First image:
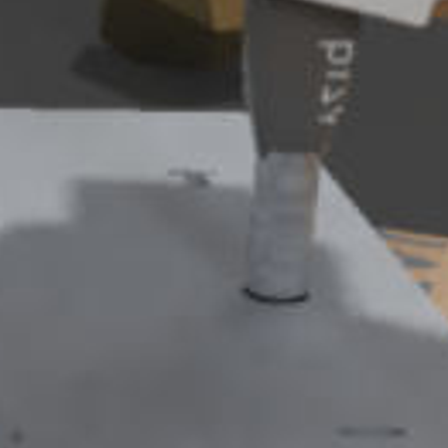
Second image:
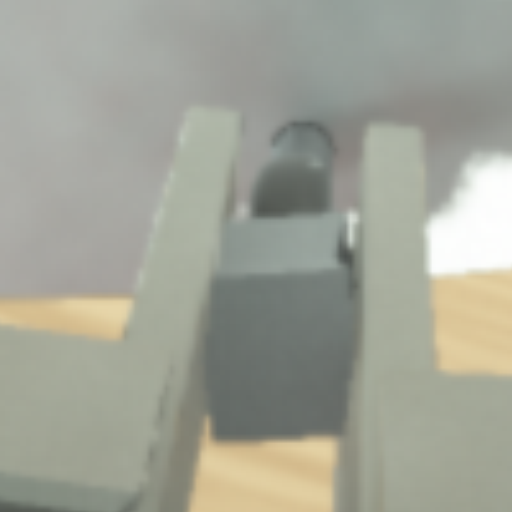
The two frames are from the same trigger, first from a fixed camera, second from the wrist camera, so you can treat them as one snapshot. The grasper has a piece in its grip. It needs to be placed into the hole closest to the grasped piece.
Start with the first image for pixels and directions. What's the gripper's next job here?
It's lined up and straight, so guide it straight in.
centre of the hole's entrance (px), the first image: [275, 292]
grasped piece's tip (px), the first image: [275, 287]
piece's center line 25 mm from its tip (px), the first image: [302, 21]
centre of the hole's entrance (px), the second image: [302, 150]
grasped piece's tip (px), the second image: [302, 152]
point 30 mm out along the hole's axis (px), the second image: [292, 239]
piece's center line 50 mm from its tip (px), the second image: [283, 325]
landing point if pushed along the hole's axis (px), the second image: [302, 150]
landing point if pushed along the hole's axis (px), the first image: [275, 292]
